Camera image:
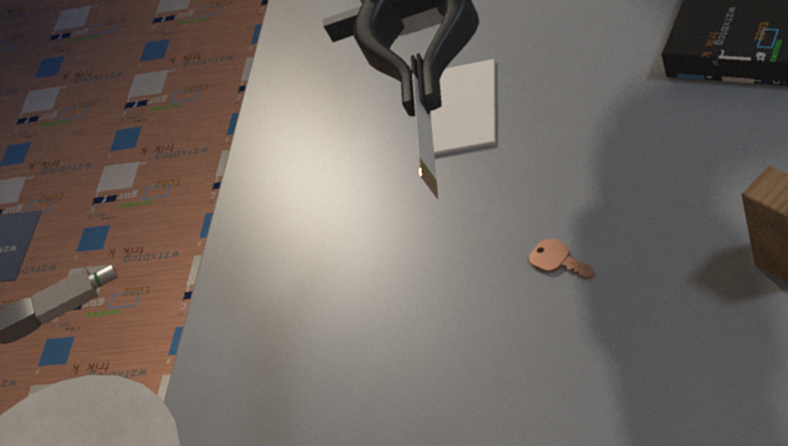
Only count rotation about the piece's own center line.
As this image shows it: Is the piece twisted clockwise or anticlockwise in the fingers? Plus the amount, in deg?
Anticlockwise, 4.8 deg
